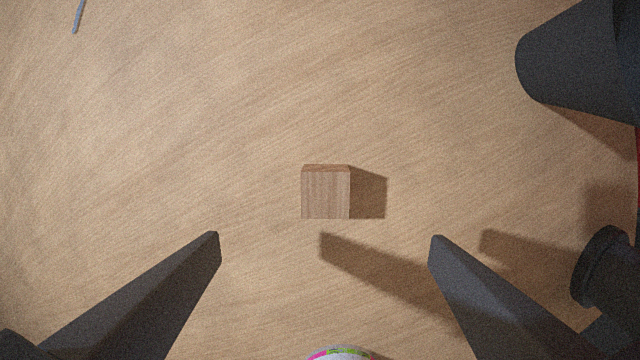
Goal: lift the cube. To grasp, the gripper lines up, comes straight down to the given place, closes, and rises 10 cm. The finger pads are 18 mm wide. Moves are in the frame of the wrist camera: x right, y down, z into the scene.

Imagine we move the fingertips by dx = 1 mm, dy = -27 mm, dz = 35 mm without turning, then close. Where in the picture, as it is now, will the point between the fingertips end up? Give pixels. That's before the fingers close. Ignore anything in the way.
[325, 189]

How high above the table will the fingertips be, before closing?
14 mm

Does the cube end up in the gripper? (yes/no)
yes

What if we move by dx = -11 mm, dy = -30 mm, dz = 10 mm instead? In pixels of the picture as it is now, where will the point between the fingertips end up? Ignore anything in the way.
[302, 184]

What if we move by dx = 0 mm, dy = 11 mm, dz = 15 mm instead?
[324, 266]
